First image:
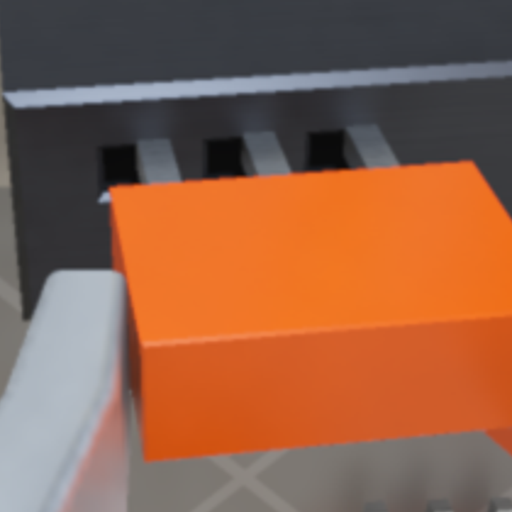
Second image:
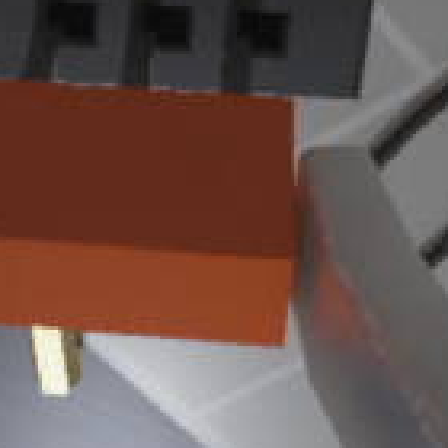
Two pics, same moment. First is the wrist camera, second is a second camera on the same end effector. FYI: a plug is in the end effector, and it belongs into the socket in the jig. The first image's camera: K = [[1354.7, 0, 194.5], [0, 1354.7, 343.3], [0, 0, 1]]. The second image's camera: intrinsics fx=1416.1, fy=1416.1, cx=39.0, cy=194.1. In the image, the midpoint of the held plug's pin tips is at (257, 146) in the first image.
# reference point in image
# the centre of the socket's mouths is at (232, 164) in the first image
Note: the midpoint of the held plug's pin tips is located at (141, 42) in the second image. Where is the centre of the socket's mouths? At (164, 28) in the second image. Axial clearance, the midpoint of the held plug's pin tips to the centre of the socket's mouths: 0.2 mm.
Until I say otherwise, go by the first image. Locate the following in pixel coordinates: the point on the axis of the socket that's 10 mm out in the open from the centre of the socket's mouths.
(247, 207)
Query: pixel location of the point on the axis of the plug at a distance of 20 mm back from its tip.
(293, 235)
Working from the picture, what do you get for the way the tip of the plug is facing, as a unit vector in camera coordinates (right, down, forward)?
[-0.15, -0.57, 0.81]
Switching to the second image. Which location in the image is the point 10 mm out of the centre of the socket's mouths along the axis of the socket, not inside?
(159, 74)
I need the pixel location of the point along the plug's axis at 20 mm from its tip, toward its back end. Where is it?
(128, 138)
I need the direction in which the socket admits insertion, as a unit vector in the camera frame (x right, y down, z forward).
[0.13, -0.64, 0.76]
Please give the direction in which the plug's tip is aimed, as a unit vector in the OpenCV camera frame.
[0.13, -0.64, 0.76]
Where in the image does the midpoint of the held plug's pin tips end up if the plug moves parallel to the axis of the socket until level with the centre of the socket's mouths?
(141, 41)
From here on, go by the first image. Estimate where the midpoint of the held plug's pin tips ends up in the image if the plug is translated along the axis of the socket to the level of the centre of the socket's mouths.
(257, 146)
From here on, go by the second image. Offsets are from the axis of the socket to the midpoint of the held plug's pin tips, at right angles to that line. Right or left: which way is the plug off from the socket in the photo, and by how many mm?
Left, 2.7 mm
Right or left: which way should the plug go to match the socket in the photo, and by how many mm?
Right, 2.7 mm
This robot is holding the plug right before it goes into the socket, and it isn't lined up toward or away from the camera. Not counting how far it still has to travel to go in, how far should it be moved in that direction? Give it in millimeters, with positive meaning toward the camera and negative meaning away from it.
+2.4 mm
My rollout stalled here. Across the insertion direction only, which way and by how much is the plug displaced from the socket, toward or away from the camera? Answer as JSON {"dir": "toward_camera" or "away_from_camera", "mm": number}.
{"dir": "away_from_camera", "mm": 2.4}
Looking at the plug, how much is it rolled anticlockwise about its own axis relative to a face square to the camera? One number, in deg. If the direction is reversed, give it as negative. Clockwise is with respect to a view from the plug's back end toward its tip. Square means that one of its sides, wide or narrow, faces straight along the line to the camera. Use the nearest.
5
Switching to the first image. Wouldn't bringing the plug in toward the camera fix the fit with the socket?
No
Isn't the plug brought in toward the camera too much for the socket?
Yes
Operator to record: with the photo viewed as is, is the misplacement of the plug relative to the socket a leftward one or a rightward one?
Rightward
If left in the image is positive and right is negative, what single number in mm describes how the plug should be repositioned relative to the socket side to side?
+3.4 mm
